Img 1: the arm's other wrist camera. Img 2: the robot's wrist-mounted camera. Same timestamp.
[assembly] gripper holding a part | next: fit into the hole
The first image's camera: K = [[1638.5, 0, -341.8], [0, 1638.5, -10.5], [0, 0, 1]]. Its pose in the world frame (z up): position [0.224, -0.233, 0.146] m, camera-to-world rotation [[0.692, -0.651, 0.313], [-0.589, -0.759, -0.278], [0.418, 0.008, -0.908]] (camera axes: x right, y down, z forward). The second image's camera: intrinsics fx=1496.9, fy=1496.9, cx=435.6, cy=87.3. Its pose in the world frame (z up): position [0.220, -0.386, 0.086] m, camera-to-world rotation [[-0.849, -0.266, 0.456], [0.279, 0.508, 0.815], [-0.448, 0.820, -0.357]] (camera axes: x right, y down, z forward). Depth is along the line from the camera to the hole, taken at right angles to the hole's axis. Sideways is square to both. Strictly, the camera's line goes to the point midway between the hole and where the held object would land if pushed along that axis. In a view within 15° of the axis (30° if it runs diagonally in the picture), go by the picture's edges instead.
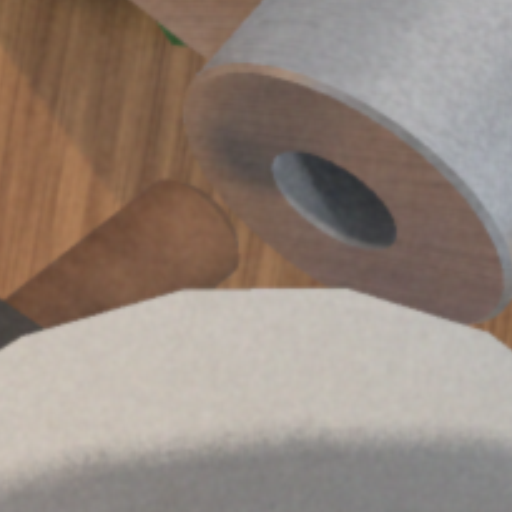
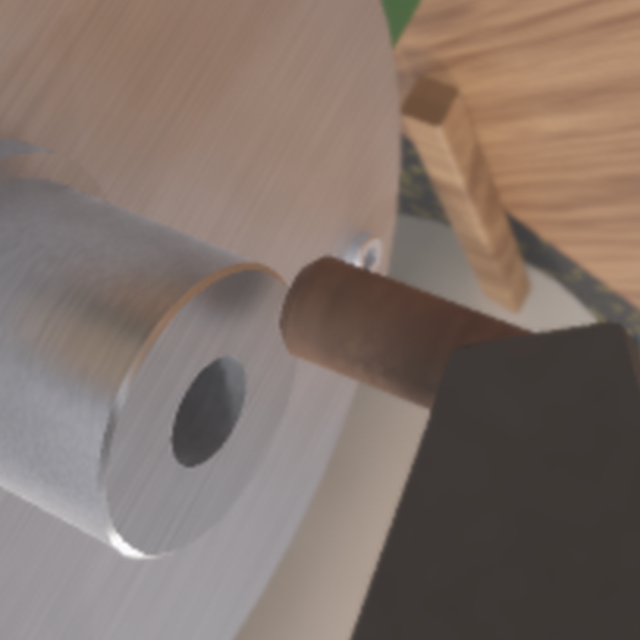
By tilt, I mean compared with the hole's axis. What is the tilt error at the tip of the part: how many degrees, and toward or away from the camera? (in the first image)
3° away from the camera
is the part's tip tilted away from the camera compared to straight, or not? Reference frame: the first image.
yes
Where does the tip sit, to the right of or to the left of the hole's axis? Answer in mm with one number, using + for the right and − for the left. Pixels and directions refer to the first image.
-5
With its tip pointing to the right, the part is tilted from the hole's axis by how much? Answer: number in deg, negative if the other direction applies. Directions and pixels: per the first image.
9
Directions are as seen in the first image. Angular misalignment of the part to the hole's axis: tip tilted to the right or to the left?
right
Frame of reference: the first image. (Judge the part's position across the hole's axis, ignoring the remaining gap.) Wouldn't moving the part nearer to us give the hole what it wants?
Yes
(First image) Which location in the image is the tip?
(204, 218)
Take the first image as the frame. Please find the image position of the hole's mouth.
(333, 201)
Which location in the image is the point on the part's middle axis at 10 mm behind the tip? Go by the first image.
(93, 306)
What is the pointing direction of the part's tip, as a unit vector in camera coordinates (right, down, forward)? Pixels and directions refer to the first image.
[0.80, -0.52, 0.30]
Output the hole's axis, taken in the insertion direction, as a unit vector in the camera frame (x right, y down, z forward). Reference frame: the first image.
[0.69, -0.65, 0.31]
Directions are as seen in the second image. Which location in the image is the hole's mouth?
(210, 411)
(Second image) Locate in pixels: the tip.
(298, 300)
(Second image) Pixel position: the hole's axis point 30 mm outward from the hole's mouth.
(597, 592)
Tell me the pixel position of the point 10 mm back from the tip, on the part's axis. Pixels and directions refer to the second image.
(426, 349)
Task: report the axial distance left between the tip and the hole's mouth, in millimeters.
2 mm
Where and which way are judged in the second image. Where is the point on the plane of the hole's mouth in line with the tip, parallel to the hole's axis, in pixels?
(271, 288)
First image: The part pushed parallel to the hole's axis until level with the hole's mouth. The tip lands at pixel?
(226, 193)
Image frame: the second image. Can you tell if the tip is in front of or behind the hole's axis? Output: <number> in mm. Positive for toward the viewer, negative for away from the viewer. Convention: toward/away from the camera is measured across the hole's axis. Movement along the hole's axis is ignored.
-1
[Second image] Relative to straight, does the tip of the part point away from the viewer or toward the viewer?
toward
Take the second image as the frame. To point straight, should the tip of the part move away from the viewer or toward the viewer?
away
